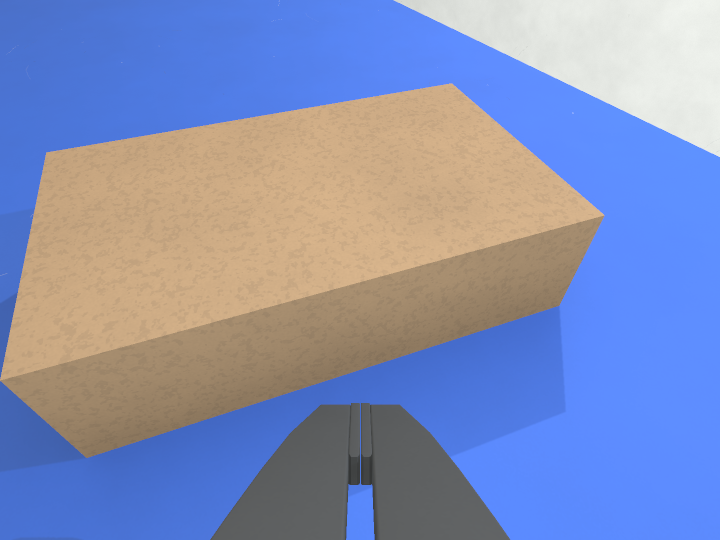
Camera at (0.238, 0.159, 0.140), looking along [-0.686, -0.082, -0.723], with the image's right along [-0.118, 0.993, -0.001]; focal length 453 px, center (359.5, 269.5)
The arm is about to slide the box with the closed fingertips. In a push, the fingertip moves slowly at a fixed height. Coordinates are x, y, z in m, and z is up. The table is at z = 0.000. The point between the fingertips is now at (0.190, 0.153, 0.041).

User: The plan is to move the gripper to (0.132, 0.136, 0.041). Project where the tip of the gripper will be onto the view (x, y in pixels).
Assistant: (328, 241)

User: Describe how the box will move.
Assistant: It slides along with almost no turn.

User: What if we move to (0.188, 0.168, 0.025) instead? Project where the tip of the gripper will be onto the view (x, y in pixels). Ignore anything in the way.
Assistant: (418, 444)
